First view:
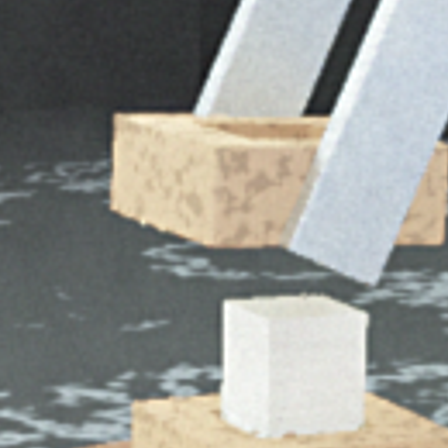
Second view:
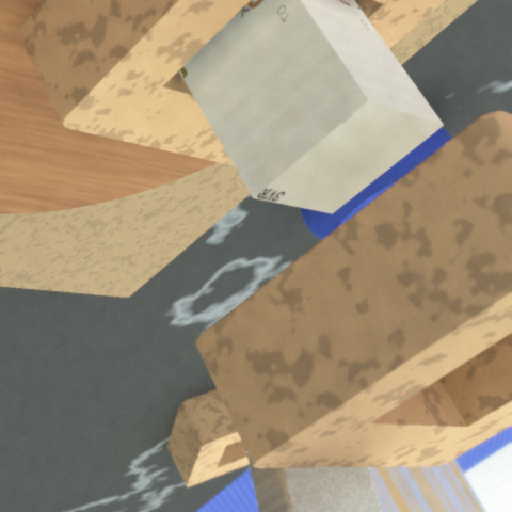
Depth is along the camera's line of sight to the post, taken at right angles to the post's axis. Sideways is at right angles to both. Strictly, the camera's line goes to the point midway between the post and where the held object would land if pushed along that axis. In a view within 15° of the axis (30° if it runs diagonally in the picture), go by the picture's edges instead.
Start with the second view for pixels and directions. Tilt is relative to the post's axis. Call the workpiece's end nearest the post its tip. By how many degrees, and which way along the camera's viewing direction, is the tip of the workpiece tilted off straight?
2.3° away from the camera

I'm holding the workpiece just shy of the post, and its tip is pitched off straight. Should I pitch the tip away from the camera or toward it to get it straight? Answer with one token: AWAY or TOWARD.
TOWARD

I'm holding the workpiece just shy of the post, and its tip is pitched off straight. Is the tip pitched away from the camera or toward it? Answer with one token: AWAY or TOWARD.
AWAY

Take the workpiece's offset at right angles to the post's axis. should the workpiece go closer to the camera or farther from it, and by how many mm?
closer to the camera, 4.3 mm

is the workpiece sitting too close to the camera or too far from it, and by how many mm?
too far from the camera, 4.3 mm

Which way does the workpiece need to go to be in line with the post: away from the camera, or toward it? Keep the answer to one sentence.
It needs to go toward the camera.

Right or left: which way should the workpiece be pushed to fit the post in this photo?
It should be pushed to the left.

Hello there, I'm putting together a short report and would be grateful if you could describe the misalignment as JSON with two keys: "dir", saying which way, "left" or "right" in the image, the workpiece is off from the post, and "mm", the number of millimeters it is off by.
{"dir": "right", "mm": 1.6}

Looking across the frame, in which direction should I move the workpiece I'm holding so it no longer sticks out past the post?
To the left.
